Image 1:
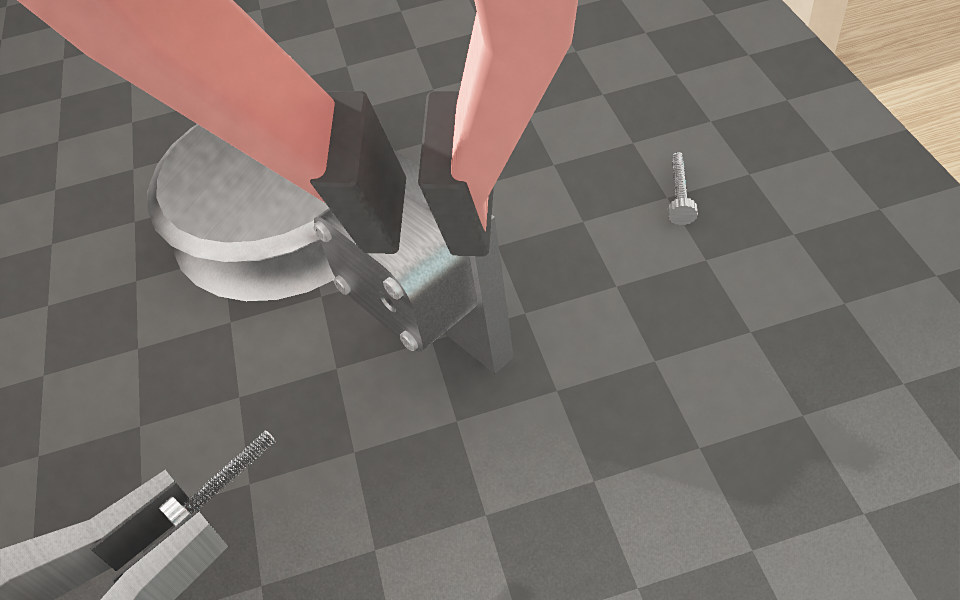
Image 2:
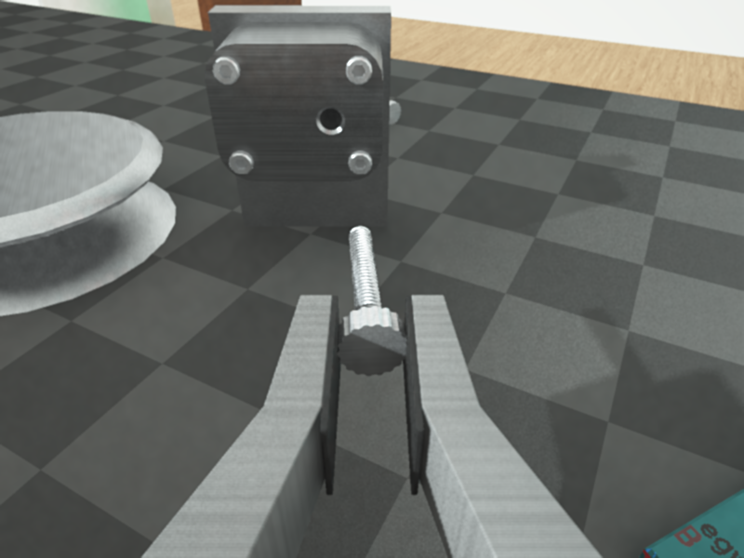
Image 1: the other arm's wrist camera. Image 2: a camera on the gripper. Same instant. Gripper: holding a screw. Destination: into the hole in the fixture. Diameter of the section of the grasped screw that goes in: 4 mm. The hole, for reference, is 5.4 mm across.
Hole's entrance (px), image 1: (387, 301)
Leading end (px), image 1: (270, 435)
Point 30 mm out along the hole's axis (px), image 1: (296, 372)
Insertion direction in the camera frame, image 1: [0.72, -0.59, 0.37]
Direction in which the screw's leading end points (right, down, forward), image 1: [0.66, -0.62, 0.42]
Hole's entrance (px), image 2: (330, 120)
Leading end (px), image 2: (360, 235)
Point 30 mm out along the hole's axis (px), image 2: (321, 178)
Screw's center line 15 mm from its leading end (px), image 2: (365, 286)
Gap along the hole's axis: 44.8 mm
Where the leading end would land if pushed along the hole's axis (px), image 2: (363, 134)
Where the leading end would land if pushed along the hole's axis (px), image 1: (408, 325)
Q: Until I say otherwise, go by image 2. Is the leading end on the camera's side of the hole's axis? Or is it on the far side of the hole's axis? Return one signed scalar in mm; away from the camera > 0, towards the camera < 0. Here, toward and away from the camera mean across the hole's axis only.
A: 2.6
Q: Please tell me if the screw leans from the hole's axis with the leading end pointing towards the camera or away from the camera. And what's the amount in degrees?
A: 1° away
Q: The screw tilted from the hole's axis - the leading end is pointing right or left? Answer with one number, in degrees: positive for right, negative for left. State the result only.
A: -4
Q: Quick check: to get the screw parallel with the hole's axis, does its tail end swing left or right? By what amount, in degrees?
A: 4° left
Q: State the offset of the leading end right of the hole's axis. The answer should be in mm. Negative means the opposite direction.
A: 8.1
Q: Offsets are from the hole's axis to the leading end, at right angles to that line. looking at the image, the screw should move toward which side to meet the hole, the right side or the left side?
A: the left side
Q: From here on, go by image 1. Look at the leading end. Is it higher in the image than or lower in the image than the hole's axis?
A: Lower
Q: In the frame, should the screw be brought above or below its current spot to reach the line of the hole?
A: Above
